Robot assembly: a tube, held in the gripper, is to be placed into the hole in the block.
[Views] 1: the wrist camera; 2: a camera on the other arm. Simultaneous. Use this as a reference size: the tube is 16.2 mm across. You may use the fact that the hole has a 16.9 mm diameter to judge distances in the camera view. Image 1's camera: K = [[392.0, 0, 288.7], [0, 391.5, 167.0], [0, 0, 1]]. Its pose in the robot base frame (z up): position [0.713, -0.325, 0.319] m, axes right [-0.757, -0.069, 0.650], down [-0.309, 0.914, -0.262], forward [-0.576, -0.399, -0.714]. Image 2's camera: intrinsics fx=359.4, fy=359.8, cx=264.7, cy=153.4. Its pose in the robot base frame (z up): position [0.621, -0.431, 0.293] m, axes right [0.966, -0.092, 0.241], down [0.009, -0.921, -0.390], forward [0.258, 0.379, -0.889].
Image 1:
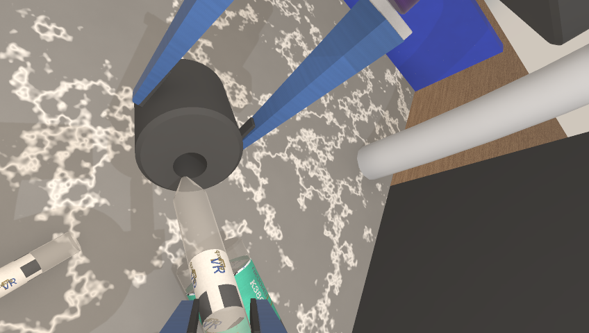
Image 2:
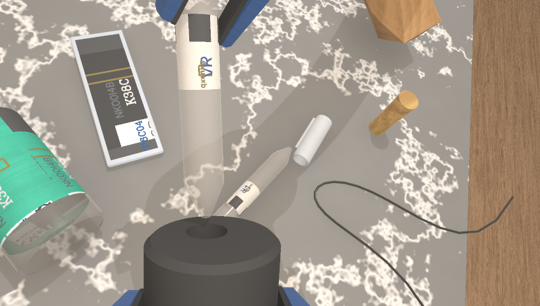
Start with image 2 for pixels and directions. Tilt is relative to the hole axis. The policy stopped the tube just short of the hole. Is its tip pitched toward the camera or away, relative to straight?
Its tip is pitched away from the camera.
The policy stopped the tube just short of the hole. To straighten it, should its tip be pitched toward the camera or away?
Its tip should be pitched toward the camera.
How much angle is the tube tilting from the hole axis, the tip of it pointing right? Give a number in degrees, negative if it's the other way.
4
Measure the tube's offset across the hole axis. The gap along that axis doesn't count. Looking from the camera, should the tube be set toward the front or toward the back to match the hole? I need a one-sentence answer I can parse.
It should be set toward the front.
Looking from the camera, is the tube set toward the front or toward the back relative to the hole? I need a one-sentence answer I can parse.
It is set toward the back.
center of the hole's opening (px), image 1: (190,165)
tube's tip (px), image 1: (184,179)
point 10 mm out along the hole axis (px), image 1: (192,178)
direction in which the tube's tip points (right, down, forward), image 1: [-0.37, -0.63, 0.69]
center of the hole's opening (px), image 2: (206,230)
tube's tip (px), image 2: (205,216)
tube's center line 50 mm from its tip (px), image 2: (200,96)
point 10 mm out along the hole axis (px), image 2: (207,207)
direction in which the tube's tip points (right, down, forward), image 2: [0.01, 0.98, 0.21]
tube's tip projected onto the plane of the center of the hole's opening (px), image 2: (205,225)
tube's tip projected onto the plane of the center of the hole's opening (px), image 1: (184,174)
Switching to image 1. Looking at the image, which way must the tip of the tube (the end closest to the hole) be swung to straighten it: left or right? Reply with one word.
right
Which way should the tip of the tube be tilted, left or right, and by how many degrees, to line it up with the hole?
Right, 5 degrees
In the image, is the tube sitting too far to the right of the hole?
No
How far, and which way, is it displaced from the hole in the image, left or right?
3.7 mm left
